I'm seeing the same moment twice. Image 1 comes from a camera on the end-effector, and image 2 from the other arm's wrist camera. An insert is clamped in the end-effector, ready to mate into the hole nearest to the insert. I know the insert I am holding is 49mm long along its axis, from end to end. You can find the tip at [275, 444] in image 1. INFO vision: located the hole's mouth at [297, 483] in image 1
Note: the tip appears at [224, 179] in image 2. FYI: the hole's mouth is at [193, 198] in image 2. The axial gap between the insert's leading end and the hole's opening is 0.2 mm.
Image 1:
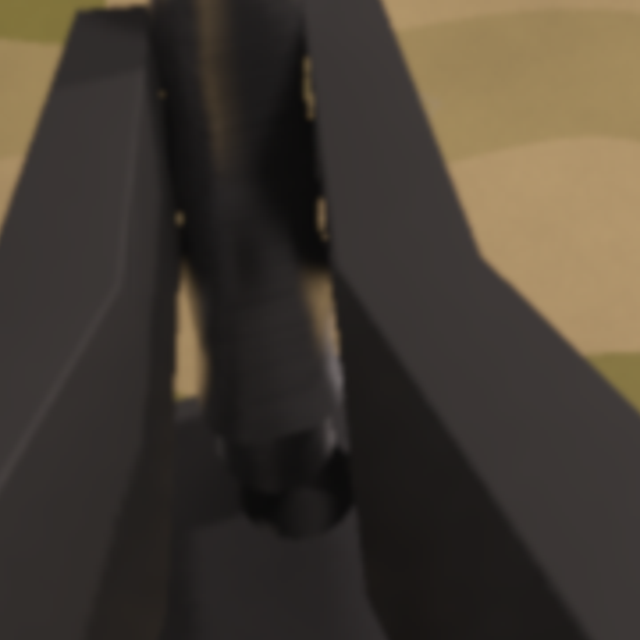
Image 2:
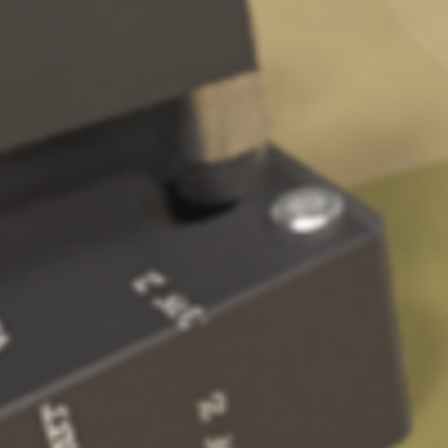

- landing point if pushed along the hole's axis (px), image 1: [276, 446]
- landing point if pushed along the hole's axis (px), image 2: [224, 180]

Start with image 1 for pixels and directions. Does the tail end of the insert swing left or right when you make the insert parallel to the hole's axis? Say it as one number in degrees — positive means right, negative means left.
0

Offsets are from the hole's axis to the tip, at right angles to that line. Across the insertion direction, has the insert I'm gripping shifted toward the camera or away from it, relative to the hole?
It has shifted away from the camera.

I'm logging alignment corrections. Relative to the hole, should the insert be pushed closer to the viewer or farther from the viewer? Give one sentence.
It should be pushed closer to the viewer.
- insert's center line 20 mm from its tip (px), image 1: [248, 210]
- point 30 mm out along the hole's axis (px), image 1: [257, 113]
